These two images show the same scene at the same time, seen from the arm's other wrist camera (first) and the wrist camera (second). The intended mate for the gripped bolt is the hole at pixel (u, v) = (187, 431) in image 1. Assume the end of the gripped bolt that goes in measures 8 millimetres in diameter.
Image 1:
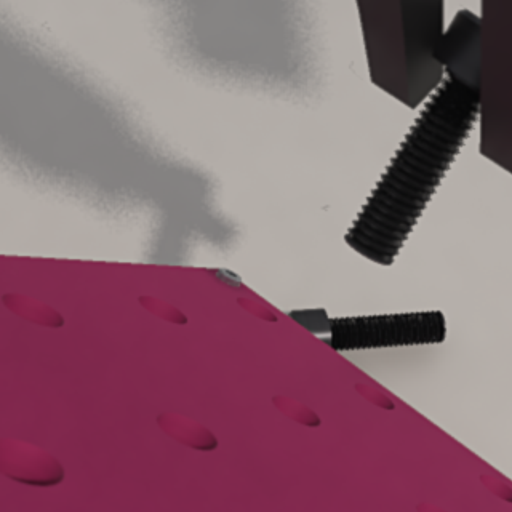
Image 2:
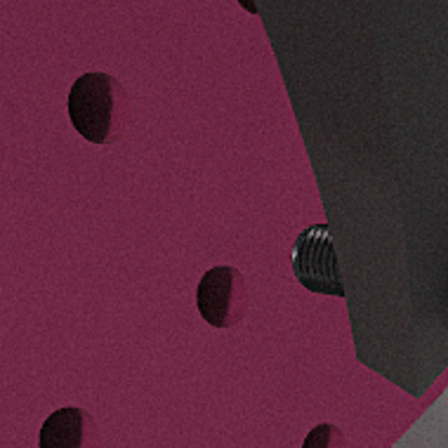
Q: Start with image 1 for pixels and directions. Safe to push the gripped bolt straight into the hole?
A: No. Swing the gripped bolt's rear end 2 degrees away from the camera, pivoting on its tip. Shift the gripped bolt 8 mm left and 16 mm toward the camera. Then push it straight in.
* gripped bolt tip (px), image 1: [367, 251]
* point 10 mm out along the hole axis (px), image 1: [224, 367]
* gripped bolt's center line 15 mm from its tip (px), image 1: [422, 160]
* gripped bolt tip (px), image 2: [318, 258]
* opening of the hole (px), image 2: [99, 108]
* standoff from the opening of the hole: 29 mm
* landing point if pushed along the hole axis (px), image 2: [177, 238]
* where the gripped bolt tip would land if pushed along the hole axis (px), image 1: [266, 420]
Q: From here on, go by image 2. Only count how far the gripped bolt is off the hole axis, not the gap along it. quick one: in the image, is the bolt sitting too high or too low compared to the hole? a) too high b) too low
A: b
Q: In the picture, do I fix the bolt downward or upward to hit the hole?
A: Fix it upward in the picture.
